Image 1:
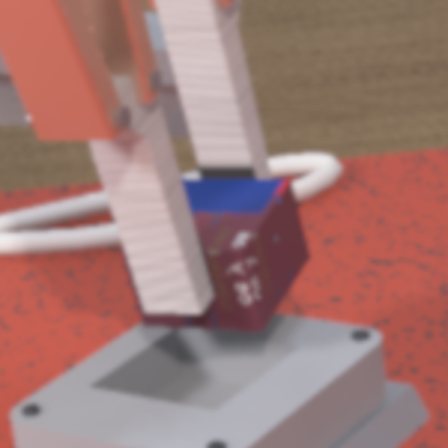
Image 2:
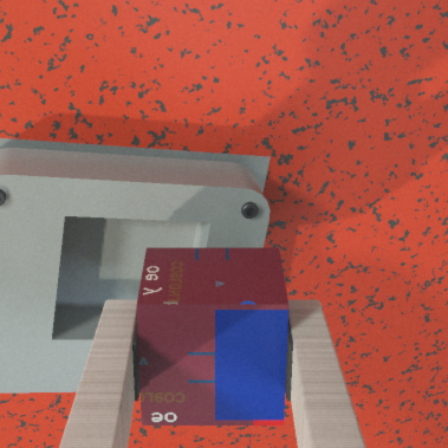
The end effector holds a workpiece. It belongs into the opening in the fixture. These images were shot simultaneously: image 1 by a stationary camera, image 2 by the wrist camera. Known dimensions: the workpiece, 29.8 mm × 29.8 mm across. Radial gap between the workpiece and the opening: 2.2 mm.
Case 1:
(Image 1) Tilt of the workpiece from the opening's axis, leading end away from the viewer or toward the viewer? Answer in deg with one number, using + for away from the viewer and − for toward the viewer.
9
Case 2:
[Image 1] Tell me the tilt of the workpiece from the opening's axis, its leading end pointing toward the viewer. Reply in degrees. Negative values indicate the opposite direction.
-9
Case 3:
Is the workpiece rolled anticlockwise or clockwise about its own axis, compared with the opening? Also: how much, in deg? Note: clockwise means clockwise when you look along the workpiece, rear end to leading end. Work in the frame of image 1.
anticlockwise, 9 degrees
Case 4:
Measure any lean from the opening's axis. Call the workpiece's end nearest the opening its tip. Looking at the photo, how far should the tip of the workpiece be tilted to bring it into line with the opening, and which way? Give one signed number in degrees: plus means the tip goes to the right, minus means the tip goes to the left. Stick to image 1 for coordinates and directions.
-7°
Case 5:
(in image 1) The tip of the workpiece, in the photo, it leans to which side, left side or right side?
right
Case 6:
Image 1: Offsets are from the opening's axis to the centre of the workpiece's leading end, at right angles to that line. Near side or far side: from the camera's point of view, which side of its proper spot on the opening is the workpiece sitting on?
Far side
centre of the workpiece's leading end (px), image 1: (228, 291)
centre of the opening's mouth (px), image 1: (195, 366)
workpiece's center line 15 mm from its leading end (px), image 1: (212, 236)
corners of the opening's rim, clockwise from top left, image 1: (88, 386), (176, 326), (300, 346), (215, 410)
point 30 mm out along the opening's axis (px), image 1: (178, 241)
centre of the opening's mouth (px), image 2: (130, 281)
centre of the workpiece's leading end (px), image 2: (212, 304)
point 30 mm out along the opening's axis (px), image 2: (142, 371)
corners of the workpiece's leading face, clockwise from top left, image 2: (146, 247), (279, 247), (275, 357), (150, 357)
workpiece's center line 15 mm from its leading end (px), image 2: (212, 347)
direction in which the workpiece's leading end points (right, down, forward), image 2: [0.00, -0.32, 0.95]
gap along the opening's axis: 10.5 mm
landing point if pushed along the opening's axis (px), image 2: (204, 277)
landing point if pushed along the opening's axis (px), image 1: (233, 333)
